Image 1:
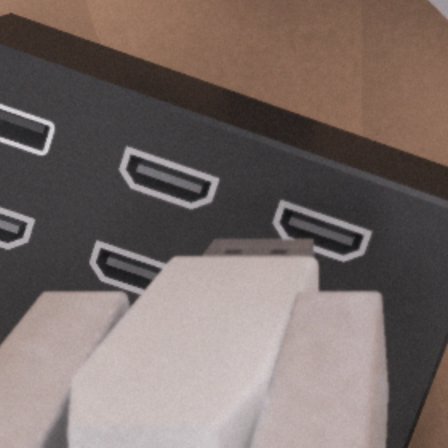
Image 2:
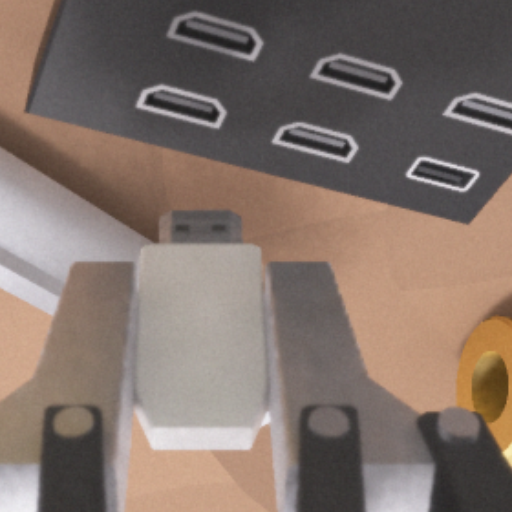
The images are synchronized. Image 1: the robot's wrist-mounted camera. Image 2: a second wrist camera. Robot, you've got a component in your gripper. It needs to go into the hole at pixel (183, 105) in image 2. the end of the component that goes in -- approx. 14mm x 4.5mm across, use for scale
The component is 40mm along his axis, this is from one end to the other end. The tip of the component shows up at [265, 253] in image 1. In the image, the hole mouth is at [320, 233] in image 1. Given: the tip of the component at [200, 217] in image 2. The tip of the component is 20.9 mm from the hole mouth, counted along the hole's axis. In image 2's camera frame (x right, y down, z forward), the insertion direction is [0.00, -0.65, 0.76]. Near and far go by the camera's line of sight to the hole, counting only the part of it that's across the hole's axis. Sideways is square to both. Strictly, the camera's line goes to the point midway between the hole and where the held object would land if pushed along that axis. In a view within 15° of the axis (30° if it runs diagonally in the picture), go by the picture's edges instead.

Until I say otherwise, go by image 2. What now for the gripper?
Twist the component 20° clockwise, as seen from its rear end. Shift the component 3.2 mm left and 6.9 mm towards the camera. Then slide it straight in.
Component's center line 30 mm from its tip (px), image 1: [184, 387]
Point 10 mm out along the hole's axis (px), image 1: [306, 262]
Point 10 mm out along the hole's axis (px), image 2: [182, 143]
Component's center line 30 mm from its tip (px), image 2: [201, 374]
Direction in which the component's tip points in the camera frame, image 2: [0.00, -0.65, 0.76]
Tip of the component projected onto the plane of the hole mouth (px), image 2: [200, 132]
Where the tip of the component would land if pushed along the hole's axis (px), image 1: [300, 194]
